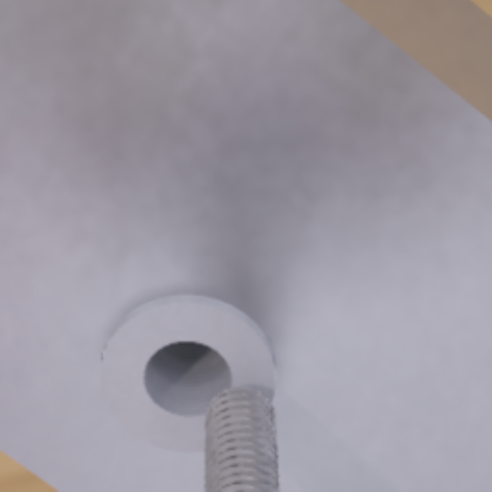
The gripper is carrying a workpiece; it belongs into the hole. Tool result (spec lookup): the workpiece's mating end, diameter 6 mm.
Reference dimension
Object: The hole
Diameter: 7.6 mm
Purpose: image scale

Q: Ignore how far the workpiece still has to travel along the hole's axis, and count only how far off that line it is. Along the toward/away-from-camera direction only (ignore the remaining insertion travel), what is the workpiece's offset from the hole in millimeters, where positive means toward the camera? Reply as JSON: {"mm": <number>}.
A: {"mm": -1.8}
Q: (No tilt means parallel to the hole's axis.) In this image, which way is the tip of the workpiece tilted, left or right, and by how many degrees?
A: Left, 2 degrees
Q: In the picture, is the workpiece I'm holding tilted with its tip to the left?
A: Yes
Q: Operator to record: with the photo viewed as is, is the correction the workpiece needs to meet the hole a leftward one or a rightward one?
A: Leftward
